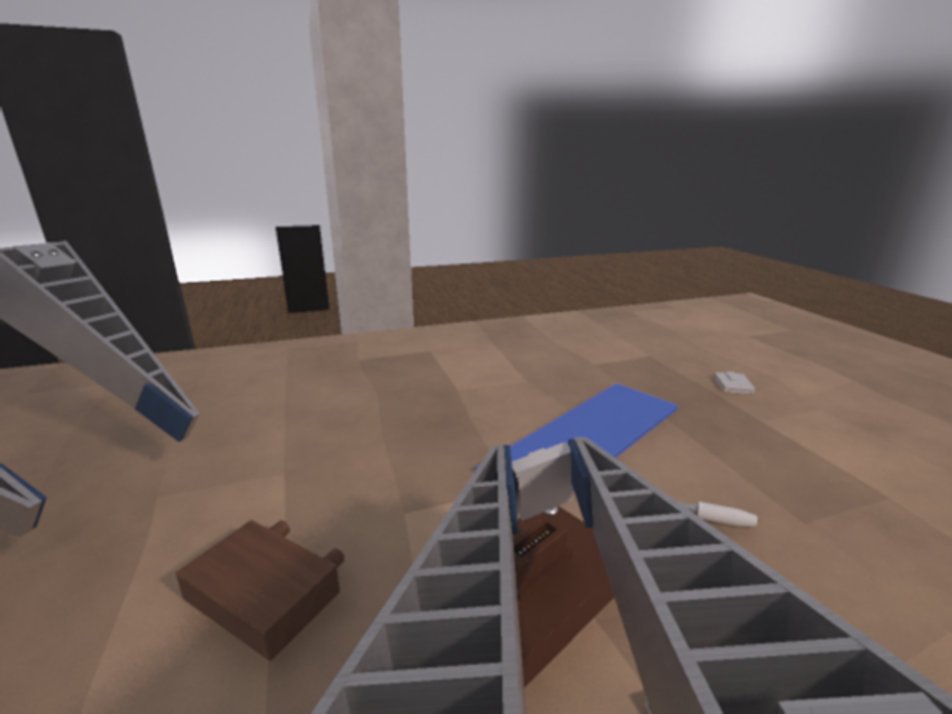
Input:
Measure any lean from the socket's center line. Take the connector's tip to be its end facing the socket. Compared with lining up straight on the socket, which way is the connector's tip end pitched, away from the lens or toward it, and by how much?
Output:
Away from the lens, 8°
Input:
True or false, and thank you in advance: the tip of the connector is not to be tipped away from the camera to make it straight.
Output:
True
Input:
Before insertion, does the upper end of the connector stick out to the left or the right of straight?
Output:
left
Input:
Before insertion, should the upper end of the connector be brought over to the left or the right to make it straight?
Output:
right
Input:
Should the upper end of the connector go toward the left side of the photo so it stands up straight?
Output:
No
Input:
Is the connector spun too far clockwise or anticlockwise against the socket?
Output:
clockwise
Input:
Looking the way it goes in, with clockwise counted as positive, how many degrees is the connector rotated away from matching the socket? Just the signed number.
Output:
+21
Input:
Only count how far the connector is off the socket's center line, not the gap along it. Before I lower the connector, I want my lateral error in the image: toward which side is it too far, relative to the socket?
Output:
The right.
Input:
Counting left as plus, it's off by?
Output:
-2.7 mm
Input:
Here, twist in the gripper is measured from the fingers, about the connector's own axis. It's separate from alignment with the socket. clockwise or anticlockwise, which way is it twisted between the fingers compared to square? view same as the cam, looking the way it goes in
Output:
anticlockwise
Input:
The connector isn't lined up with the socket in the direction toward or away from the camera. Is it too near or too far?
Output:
Too far
